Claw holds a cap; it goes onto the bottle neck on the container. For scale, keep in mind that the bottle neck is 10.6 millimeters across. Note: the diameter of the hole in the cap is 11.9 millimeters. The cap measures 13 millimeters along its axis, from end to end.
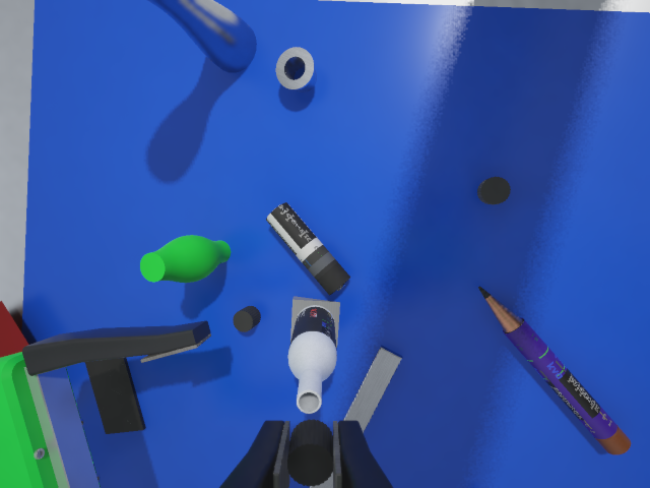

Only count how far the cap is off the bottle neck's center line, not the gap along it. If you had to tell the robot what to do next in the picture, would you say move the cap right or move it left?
I'd say move it left.

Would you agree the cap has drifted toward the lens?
No

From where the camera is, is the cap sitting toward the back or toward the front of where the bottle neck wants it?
back
